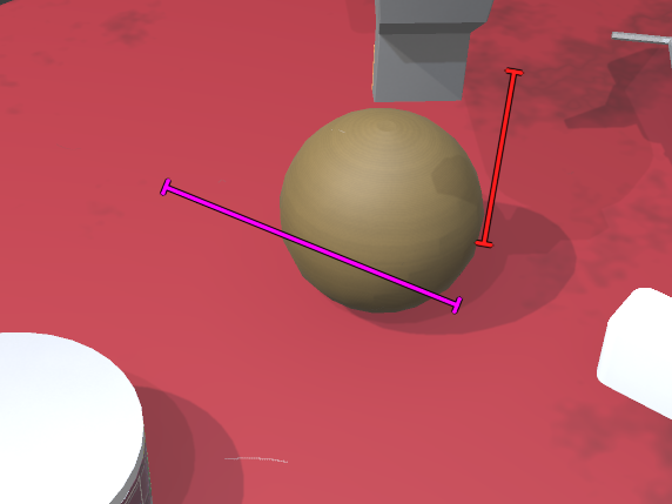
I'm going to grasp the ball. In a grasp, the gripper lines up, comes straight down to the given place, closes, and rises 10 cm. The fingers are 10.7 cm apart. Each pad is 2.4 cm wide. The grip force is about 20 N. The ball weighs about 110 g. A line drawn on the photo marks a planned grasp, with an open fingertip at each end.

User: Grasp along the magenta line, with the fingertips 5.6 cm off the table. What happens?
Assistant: The fingers miss it, and close on air.
